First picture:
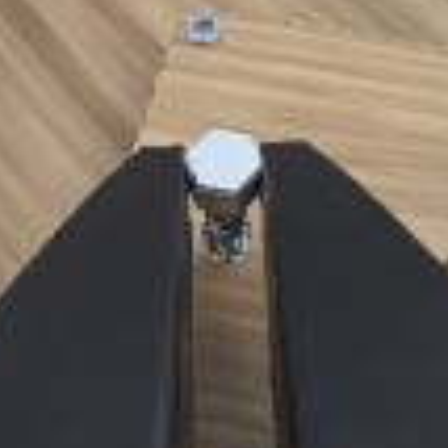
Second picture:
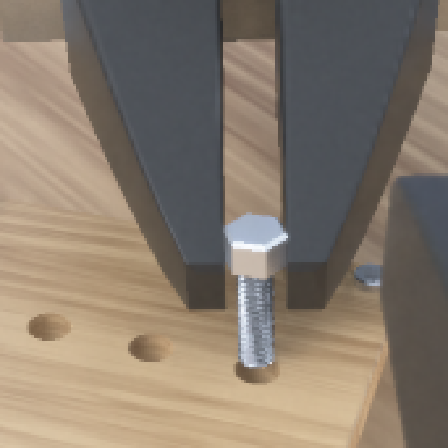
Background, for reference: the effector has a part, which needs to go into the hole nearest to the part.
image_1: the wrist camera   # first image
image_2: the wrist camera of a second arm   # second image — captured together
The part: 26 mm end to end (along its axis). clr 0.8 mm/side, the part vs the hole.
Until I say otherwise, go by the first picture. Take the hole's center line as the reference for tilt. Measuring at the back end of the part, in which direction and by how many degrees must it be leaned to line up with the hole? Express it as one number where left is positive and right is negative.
+2.2°

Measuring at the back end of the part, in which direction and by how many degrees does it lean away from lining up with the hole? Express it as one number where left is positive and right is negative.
-2.2°

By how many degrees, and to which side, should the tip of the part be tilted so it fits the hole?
2.2° to the right

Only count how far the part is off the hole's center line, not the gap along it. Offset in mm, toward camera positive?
2.8 mm

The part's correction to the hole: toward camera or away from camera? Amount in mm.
Away from camera, 2.8 mm.

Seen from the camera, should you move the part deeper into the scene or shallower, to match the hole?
Deeper
